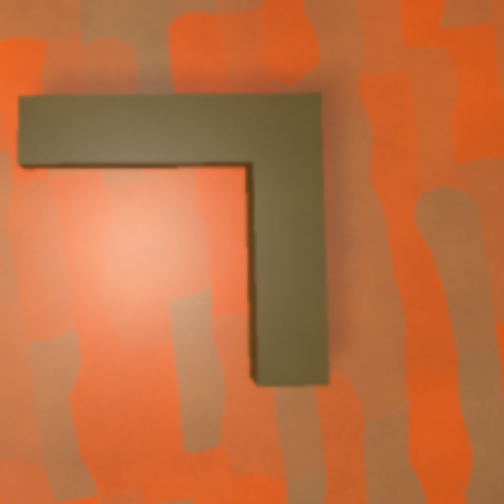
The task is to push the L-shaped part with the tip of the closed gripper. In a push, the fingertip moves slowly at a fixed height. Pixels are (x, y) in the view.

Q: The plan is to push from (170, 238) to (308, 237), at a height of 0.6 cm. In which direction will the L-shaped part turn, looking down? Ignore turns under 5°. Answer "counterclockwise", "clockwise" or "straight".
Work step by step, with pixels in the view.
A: In the view, it goes mostly right.
The center of mass is at (217, 190).
The push's line passes below the center of mass.
Pushing right, below the center of mass, turns it counterclockwise.
Answer: counterclockwise
